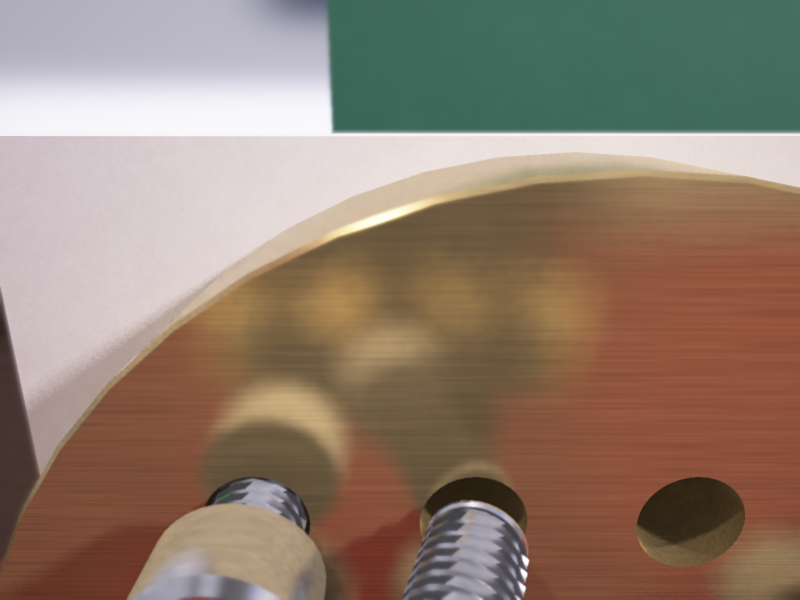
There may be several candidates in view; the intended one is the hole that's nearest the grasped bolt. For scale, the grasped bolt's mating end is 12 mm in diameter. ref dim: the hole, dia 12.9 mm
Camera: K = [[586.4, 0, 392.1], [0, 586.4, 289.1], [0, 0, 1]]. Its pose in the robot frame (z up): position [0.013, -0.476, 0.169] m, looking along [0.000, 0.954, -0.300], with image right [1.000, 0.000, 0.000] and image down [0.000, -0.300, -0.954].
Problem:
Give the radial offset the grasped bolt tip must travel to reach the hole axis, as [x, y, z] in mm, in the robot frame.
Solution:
[0.0, 0.0, 0.1]
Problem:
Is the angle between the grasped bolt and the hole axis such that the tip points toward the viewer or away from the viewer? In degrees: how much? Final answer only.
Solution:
4° away
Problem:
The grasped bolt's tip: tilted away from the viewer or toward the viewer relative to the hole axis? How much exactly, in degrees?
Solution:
4° away
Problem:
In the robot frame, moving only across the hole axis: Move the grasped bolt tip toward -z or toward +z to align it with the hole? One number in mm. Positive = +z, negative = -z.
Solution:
0.1
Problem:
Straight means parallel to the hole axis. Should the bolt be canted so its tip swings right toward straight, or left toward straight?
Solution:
Left
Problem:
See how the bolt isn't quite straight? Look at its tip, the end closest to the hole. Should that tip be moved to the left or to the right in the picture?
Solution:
Left
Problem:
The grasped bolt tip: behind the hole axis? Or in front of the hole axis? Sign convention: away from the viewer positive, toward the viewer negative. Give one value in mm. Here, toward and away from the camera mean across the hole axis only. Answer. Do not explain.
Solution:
0.1
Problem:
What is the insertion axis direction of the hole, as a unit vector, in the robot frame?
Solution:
[0.00, 1.00, 0.00]
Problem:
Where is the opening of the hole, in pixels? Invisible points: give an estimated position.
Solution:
[473, 523]
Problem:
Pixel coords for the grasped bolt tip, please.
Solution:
[477, 542]
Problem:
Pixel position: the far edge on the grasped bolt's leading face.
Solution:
[484, 583]
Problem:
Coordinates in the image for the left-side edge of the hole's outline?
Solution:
[420, 531]
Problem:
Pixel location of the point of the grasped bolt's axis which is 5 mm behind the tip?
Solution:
[469, 573]
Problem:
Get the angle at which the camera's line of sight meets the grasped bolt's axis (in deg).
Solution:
40
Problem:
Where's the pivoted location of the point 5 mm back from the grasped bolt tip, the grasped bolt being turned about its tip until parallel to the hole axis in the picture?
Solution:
[483, 575]
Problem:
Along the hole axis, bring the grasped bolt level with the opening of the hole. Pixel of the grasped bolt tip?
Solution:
[473, 523]
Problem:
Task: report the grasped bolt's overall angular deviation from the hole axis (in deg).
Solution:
17
